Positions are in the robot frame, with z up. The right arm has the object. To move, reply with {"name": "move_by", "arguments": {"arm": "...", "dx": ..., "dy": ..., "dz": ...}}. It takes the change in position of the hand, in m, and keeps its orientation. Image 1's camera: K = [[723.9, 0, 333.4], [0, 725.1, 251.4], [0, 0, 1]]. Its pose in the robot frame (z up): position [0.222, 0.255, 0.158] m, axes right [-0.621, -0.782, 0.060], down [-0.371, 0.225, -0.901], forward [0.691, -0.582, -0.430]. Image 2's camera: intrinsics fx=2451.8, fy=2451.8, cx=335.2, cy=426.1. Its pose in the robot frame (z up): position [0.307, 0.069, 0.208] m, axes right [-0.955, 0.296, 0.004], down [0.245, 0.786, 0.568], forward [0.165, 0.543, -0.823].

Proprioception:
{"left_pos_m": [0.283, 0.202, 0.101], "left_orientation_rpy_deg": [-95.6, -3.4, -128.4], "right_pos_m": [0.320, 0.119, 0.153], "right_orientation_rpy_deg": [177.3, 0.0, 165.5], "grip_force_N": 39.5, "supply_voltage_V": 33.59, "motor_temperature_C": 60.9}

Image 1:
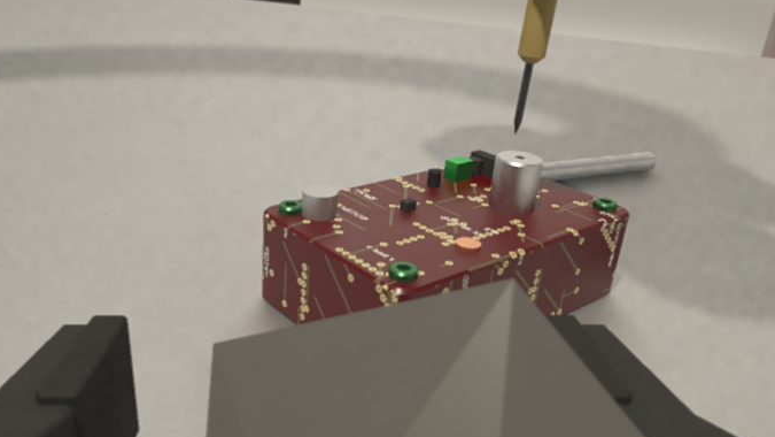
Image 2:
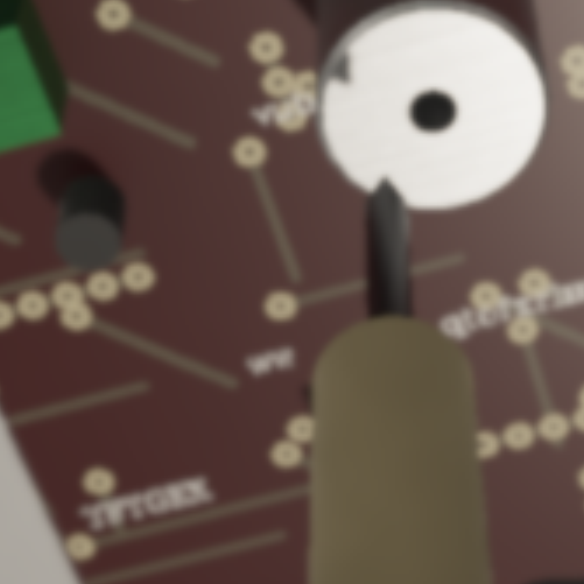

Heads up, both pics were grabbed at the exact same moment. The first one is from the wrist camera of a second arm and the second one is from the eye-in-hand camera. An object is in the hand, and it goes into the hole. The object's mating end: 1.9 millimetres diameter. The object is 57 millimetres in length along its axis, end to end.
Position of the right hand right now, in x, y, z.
[0.320, 0.119, 0.153]
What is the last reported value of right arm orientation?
[177.3, 0.0, 165.5]
